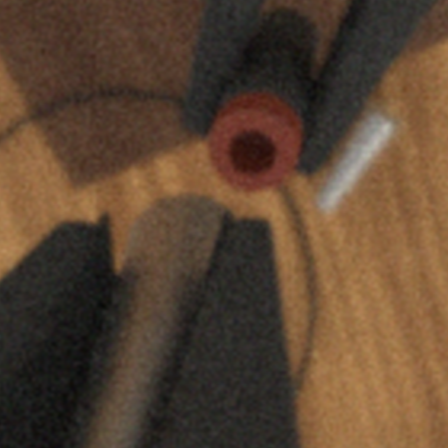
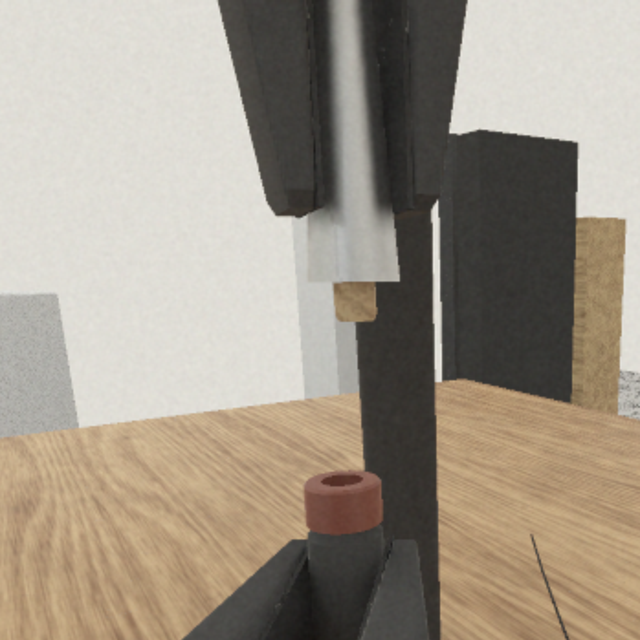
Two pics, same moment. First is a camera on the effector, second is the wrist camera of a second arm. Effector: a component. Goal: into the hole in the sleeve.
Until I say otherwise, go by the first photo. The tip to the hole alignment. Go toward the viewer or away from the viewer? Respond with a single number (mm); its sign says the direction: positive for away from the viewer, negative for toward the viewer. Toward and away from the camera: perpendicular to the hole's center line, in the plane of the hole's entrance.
1.2

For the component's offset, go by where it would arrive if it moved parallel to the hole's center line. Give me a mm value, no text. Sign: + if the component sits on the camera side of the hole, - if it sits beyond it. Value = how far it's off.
1.2

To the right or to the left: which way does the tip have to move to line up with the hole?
Right
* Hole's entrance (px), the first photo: (252, 152)
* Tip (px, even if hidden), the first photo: (198, 224)
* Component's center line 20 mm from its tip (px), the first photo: (158, 343)
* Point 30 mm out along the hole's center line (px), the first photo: (212, 293)
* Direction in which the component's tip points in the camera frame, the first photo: [-0.01, -0.34, 0.94]
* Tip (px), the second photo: (356, 320)
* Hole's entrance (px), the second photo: (342, 480)
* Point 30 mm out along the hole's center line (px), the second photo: (328, 246)
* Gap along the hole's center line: 21.0 mm
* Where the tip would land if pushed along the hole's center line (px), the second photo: (364, 481)
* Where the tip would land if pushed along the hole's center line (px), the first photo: (228, 136)
